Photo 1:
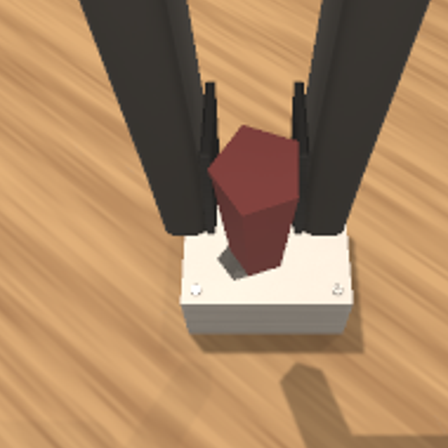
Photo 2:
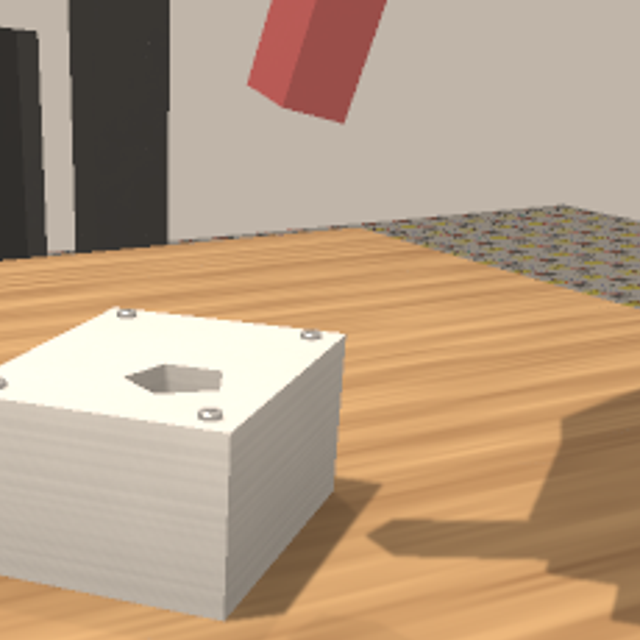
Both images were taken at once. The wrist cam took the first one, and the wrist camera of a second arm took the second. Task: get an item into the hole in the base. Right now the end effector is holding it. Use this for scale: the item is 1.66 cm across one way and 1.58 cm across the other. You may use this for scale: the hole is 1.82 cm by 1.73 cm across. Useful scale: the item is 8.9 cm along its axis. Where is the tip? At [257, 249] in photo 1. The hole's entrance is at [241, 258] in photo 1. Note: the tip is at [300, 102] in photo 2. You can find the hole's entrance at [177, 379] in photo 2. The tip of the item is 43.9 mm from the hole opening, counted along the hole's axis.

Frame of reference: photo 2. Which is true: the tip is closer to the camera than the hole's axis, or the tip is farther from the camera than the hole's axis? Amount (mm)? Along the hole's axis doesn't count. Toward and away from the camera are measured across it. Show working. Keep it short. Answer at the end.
Photo 2: tip at [300, 102], hole at [177, 379]
Photo 1: tip at [257, 249], hole at [241, 258]
Let g be the gap along the axis, d the offset away from photo 2's camera, and s the offset to the right in photo 2
s ≈ 18.6 mm
In photo 2 it looks 41.7 mm out along the axis: 0.96 g + 0.29 d - 0.01 s = 41.7
In photo 1 it looks 5.2 mm across the axis (right is positive): 0.95 d + 0.3 s = 5.2
Solving: g = 43.8 mm, d = -0.4 mm
=> Closer, 0.4 mm
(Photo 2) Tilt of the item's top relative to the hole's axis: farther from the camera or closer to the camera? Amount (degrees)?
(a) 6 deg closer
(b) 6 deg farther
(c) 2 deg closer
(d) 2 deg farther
a
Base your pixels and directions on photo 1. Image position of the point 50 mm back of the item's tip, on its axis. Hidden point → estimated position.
[257, 216]
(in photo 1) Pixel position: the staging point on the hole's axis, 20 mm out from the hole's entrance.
[240, 235]
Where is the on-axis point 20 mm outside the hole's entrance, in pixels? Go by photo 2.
[178, 260]
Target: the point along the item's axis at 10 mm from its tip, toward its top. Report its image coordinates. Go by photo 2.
[323, 33]
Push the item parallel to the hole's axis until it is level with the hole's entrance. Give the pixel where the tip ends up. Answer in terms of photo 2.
[284, 382]
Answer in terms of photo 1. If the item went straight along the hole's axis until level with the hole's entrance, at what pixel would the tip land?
[257, 301]
